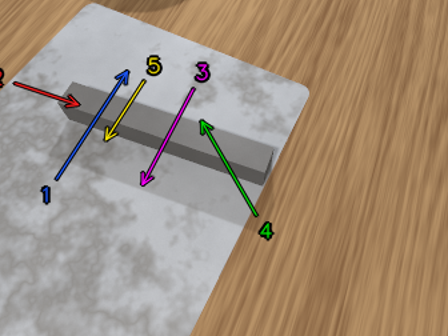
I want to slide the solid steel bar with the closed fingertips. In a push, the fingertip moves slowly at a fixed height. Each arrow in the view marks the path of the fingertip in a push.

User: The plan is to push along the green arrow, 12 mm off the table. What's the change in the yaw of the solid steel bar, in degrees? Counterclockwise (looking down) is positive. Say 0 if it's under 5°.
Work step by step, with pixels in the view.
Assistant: The push goes from (256, 215) to (201, 121).
In the view, it goes mostly up.
The center of mass is at (165, 132).
The push's line passes right of the center of mass.
Pushing up, right of the center of mass, turns it counterclockwise.
Answer: 27
